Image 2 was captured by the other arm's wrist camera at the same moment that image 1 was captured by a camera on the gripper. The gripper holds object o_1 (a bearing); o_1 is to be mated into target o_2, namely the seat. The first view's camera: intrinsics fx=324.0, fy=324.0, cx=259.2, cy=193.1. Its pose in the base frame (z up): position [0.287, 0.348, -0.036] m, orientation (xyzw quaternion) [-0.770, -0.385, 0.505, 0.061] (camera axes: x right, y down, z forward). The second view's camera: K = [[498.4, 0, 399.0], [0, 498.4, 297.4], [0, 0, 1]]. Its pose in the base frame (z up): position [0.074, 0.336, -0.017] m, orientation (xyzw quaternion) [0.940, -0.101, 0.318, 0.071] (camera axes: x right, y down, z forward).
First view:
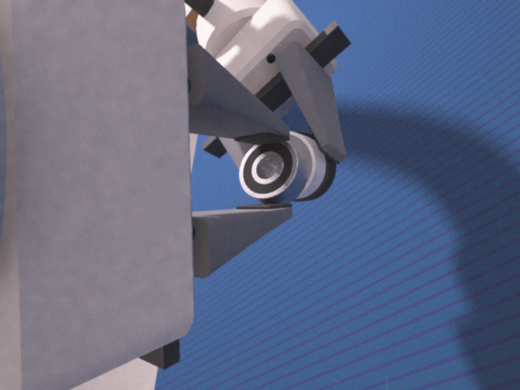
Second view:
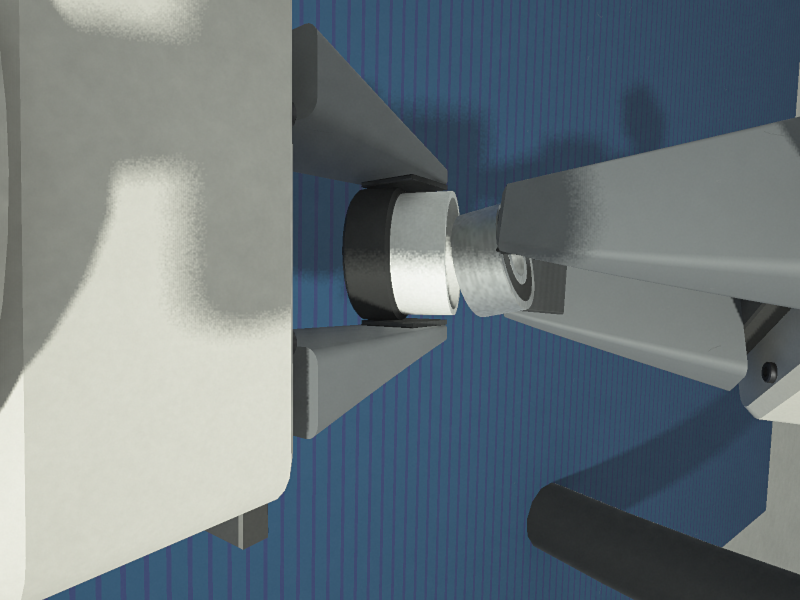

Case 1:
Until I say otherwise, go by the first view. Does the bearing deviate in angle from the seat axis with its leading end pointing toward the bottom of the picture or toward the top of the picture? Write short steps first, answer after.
Leading end at (278, 177)
10 mm back along its center line: (268, 168)
If it were straight, that would be at (267, 176)
The difference has a component of 7.9 px toward the top of the picture
At about 2.41 px/mm, that's 7.9 / 2.41 = 3.3 mm
Its back end leans asin(3.3 / 10) = 19° that way, so its leading end points toward the bottom of the picture
Final answer: Down
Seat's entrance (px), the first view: (283, 165)
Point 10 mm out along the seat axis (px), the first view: (272, 163)
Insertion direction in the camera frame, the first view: [0.52, -0.01, 0.85]
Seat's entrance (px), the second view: (454, 253)
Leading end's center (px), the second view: (474, 265)
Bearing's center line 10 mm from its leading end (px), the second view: (510, 257)
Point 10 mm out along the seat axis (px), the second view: (494, 253)
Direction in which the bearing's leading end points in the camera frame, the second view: [-0.85, 0.18, 0.49]
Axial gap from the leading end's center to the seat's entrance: 4.6 mm
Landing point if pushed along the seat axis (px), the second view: (456, 265)
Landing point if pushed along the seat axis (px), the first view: (283, 177)
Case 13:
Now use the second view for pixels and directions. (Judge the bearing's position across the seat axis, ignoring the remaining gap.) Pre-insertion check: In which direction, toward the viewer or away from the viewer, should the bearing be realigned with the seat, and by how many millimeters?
Toward the viewer, 4.7 mm
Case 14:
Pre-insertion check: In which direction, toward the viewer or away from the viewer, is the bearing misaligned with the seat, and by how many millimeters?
Away from the viewer, 4.7 mm
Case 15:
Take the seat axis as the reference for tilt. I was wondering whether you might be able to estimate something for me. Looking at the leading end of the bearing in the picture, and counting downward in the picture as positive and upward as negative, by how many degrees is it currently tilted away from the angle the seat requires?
+12°
